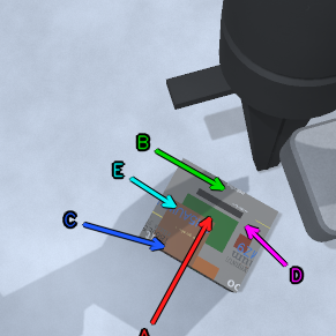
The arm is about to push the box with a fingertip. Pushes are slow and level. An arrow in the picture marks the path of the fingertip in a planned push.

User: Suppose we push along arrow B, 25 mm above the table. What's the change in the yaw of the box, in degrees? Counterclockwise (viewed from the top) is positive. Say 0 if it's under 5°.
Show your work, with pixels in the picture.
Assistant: The push goes from (156, 151) to (222, 188).
In the picture, it goes mostly right.
The center of mass is at (206, 225).
The push's line passes above the center of mass.
Pushing right, above the center of mass, turns it clockwise.
Answer: -33
